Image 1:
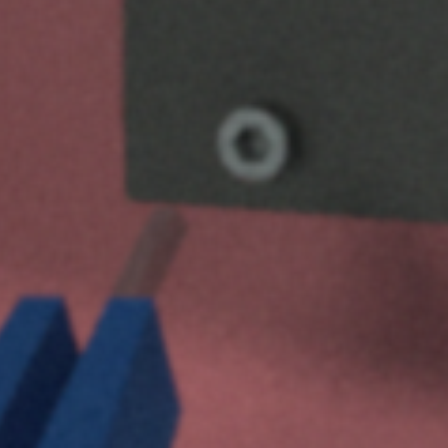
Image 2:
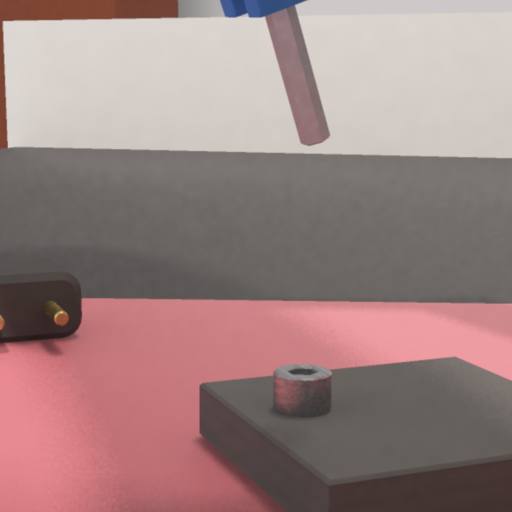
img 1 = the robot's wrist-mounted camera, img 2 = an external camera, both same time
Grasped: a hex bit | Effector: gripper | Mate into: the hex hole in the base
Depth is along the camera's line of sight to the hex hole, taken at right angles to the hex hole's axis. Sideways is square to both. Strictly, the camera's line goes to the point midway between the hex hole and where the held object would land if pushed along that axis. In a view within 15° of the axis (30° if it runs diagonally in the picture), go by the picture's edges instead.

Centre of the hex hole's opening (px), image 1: [251, 145]
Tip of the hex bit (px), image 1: [168, 223]
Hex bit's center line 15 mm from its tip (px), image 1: [134, 293]
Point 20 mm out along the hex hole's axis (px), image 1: [208, 172]
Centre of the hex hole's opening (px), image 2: [302, 370]
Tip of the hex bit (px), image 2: [315, 141]
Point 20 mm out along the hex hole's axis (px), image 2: [303, 276]
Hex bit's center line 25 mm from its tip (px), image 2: [281, 16]
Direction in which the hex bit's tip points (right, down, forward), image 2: [0.29, 0.89, 0.36]
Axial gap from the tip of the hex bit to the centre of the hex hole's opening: 48 mm
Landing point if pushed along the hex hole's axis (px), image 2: [312, 376]
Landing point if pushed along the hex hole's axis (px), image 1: [280, 147]
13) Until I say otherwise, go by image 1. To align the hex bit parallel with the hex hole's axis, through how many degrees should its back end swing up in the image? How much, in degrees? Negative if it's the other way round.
18
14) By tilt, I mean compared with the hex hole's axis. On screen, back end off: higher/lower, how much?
Lower, 18°
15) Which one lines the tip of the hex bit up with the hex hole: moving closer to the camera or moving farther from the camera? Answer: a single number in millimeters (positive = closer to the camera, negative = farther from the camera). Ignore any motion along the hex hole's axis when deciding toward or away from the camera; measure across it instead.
-4
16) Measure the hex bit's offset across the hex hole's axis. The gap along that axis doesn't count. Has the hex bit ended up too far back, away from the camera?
No
